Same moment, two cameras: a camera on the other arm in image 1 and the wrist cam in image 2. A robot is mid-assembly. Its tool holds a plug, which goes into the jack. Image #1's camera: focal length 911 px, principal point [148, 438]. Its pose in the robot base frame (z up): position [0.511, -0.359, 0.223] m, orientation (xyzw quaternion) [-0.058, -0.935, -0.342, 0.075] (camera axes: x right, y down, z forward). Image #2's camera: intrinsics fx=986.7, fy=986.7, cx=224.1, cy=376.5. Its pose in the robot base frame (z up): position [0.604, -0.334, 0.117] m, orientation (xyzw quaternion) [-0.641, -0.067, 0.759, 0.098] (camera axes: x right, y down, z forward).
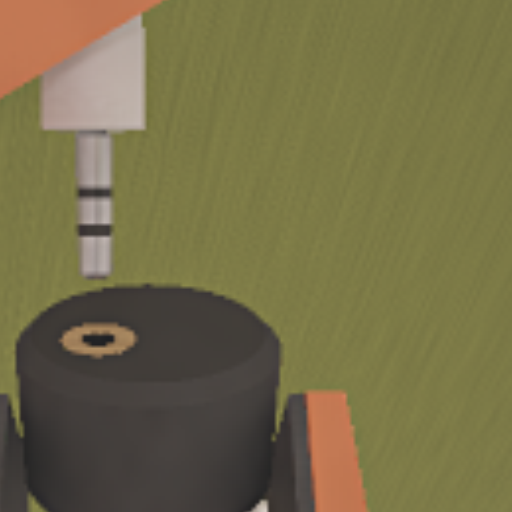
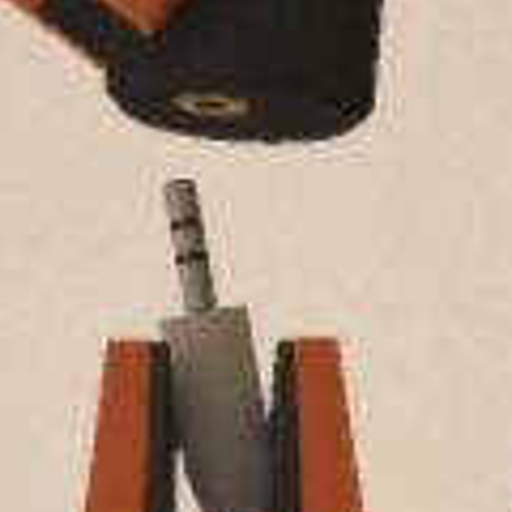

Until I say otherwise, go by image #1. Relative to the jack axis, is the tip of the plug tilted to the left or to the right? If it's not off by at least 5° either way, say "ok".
ok
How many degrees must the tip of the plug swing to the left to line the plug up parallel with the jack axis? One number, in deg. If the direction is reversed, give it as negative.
-0.7
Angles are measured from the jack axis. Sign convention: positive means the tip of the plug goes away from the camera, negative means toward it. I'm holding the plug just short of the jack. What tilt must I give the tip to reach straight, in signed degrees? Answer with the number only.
14.4
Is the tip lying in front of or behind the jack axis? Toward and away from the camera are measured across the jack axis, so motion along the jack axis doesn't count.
in front
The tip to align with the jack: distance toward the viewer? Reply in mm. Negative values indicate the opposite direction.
-2.9
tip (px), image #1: [95, 277]
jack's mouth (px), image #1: [98, 339]
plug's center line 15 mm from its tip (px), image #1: [92, 118]
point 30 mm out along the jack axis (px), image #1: [88, 35]
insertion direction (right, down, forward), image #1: [0.00, 0.86, 0.52]
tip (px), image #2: [178, 181]
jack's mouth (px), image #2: [211, 104]
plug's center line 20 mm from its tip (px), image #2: [212, 369]
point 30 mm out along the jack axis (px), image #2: [190, 392]
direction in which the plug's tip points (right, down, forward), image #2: [-0.18, -0.98, -0.03]
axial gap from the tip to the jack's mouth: 8.1 mm
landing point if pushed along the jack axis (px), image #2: [184, 103]
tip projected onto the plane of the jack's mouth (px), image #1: [98, 351]
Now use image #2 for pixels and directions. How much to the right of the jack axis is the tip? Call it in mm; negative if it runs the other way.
-2.8
